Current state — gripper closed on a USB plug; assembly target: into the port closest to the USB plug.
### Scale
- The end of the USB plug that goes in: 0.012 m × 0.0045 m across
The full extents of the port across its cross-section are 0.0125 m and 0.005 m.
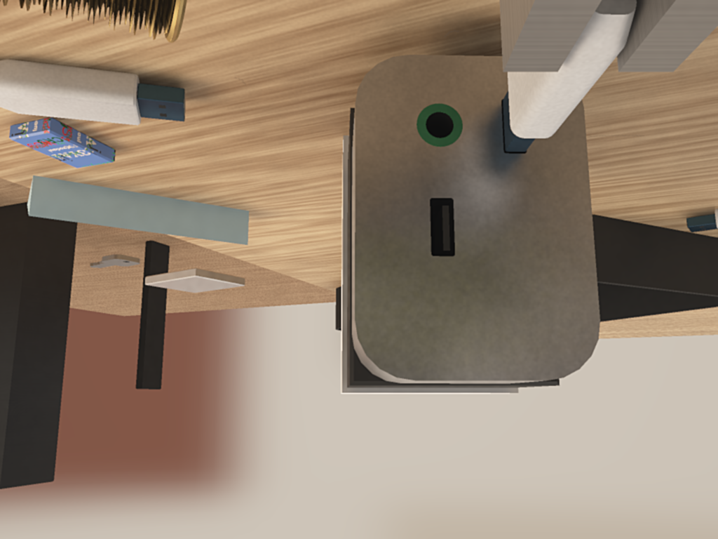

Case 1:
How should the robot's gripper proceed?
It's lined up and straight, so slide it straight in.
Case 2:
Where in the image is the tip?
(514, 125)
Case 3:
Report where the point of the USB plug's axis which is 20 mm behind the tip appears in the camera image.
(543, 79)
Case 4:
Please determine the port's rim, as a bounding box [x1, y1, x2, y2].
[501, 98, 526, 153]
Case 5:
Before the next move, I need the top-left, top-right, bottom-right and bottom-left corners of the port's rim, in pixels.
(501, 98), (523, 99), (526, 153), (503, 153)
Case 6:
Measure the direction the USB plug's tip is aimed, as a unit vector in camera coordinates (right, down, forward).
[-0.03, 0.20, 0.98]
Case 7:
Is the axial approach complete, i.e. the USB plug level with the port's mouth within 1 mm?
Yes
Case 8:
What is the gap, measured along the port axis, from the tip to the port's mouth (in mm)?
0.2 mm
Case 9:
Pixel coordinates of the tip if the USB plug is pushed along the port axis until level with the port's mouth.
(514, 125)
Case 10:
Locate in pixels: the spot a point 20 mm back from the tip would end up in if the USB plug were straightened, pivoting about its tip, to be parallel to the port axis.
(544, 79)
